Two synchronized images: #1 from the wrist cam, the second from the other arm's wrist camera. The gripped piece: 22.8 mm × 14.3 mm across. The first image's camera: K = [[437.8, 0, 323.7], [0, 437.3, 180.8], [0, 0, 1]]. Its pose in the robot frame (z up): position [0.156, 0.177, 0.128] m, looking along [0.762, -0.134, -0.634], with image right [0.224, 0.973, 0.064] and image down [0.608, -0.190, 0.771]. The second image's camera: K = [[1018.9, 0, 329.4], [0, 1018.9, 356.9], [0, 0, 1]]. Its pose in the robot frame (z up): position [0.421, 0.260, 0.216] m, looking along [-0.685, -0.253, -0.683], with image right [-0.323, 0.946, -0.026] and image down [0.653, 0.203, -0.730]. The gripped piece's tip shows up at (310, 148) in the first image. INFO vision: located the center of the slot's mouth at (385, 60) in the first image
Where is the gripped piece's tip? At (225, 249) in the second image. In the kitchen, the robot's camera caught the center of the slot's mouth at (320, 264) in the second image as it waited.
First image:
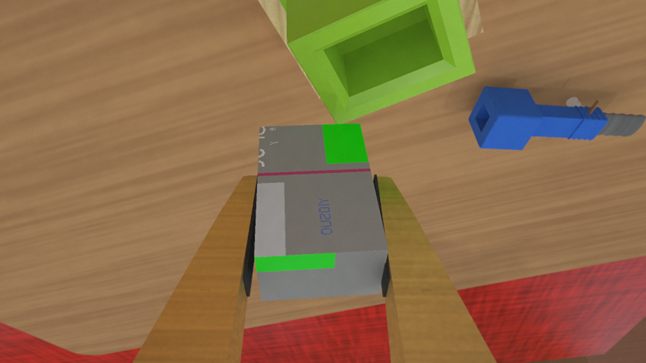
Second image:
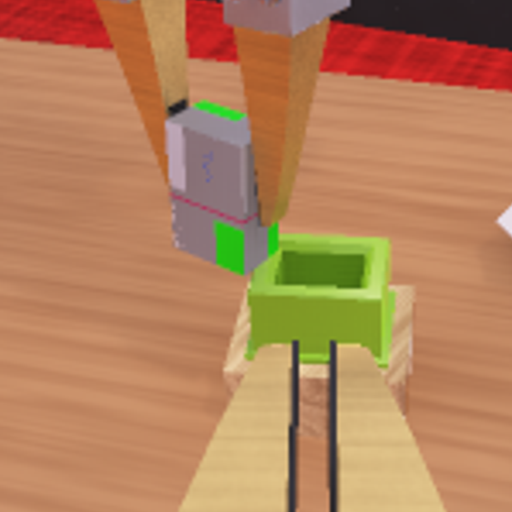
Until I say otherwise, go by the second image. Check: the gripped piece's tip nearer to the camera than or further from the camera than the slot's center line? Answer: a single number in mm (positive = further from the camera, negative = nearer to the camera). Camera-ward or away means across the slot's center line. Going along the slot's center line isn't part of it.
-3.3
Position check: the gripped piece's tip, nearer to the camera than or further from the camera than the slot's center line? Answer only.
nearer
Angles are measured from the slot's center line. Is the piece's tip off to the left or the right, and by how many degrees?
The left, 4°
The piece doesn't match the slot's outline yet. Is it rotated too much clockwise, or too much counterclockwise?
It's rotated too much clockwise.
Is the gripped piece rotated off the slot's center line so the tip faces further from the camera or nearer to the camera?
nearer
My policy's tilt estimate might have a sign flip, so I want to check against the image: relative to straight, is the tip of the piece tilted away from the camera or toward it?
The tip is tilted toward the camera.
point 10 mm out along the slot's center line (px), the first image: (393, 88)
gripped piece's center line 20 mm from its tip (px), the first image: (315, 212)
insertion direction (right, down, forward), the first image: [-0.06, -0.77, 0.63]
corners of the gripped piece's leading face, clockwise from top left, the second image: (173, 247), (208, 223), (277, 251), (244, 276)
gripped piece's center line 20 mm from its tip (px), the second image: (223, 181)
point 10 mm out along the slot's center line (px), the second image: (319, 234)
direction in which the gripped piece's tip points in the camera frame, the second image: [-0.04, 0.78, 0.63]
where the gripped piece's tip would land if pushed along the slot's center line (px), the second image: (229, 278)
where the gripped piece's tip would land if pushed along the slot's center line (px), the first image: (308, 121)
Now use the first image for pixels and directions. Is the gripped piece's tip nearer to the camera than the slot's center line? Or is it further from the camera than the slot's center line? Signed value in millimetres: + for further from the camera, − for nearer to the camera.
+14.5
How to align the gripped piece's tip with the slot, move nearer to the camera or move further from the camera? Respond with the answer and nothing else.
nearer
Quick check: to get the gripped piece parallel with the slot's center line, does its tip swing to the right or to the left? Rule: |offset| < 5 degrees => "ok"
ok
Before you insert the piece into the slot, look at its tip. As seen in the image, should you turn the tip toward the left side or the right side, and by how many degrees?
The right side, 2 degrees
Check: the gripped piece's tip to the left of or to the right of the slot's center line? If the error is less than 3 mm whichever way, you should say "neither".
left
